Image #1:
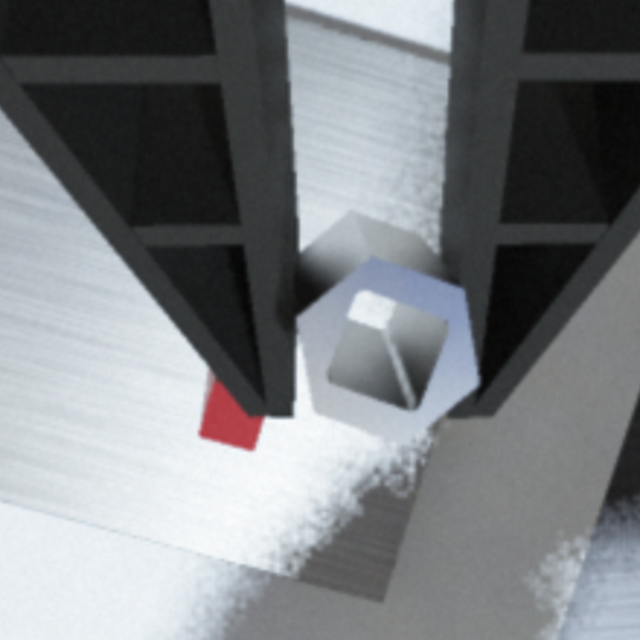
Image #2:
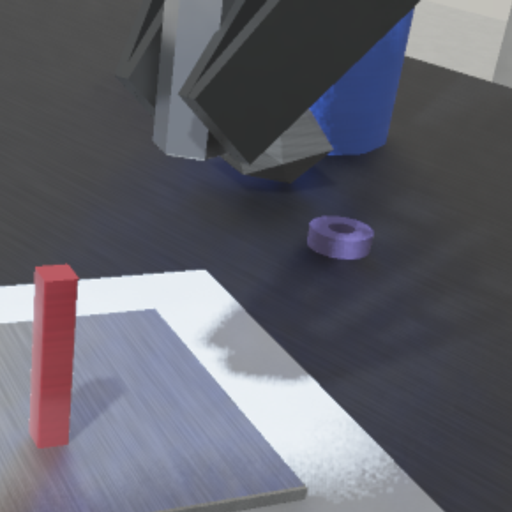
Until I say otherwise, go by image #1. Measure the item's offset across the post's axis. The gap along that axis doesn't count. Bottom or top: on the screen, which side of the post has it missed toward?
top
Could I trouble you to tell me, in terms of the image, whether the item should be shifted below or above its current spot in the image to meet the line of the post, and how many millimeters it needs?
Below, 17.9 mm
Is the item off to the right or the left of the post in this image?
The right
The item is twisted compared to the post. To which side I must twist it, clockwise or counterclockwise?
Counterclockwise
